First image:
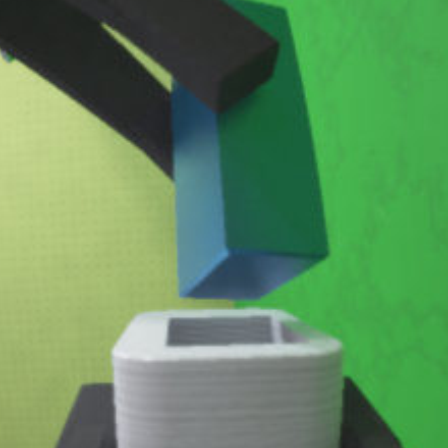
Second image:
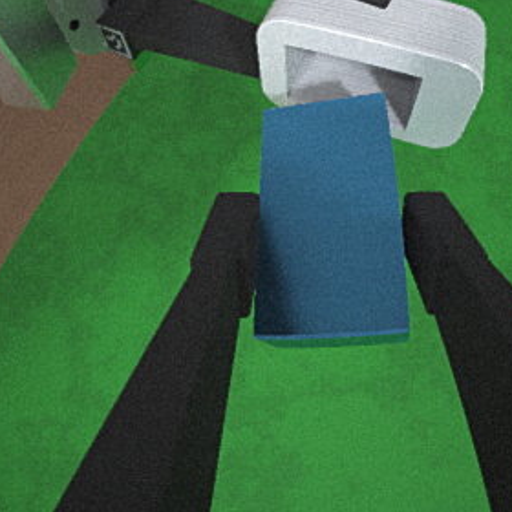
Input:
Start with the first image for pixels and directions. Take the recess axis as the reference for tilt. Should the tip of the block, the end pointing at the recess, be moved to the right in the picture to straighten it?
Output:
No
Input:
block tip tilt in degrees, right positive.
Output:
2
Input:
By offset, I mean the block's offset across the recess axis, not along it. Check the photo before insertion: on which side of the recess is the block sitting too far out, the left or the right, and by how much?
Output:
The right, 3.3 mm
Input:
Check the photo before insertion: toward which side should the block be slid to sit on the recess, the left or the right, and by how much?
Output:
The left, 3.3 mm
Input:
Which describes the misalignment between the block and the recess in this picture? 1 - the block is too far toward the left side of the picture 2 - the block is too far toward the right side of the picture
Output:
2
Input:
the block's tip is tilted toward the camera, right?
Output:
yes
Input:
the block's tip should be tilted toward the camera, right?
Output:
no
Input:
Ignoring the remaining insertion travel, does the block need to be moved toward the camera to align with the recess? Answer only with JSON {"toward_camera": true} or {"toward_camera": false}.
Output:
{"toward_camera": false}
